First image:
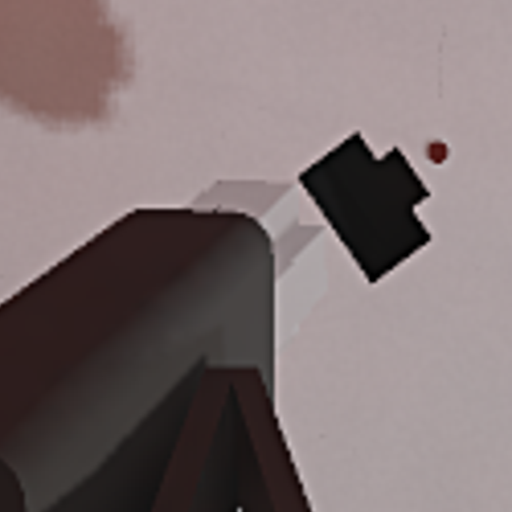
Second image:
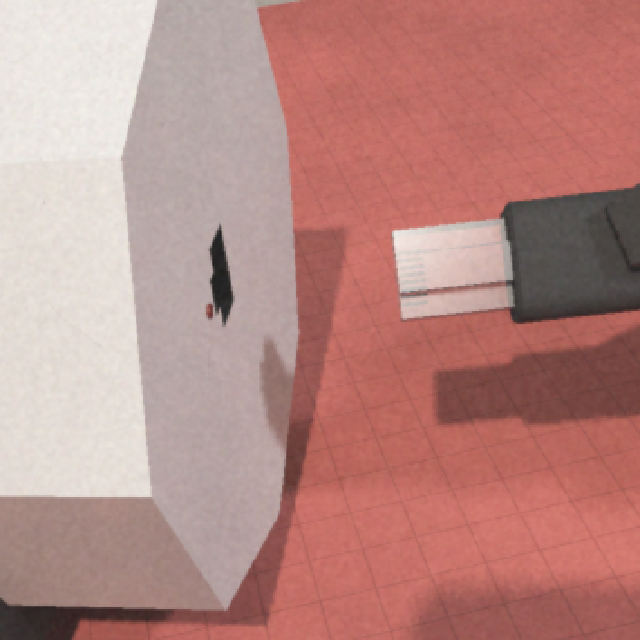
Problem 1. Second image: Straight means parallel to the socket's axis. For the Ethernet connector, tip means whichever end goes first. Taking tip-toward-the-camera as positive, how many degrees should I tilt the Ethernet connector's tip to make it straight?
-6.5 degrees
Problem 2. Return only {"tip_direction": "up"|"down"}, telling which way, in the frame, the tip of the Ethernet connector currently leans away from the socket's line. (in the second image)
{"tip_direction": "down"}
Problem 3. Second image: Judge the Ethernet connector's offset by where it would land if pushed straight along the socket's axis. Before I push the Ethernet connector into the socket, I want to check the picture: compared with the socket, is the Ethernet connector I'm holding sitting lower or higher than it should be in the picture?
lower
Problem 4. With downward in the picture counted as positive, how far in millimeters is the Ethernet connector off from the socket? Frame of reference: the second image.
+1 mm
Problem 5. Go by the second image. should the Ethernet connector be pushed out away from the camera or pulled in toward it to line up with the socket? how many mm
pulled in toward the camera, 5 mm
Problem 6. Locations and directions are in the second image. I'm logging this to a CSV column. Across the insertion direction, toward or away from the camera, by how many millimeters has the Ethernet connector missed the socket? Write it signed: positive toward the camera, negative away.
-5
